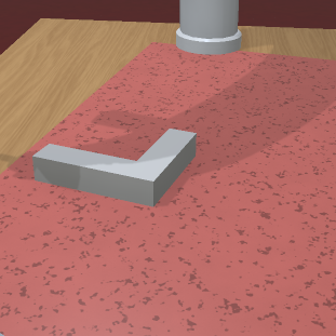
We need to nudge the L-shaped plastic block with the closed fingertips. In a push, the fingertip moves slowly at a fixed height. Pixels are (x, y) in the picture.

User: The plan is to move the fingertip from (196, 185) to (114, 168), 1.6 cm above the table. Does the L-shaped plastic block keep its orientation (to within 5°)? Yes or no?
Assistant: No
